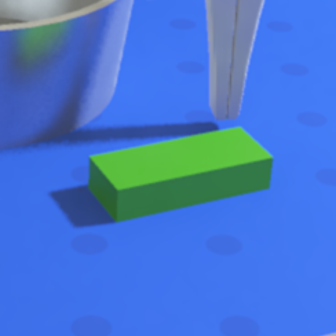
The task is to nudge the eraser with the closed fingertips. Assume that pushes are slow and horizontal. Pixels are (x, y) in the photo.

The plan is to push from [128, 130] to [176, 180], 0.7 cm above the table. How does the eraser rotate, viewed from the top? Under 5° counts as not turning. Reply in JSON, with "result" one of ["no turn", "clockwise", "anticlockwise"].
{"result": "anticlockwise"}
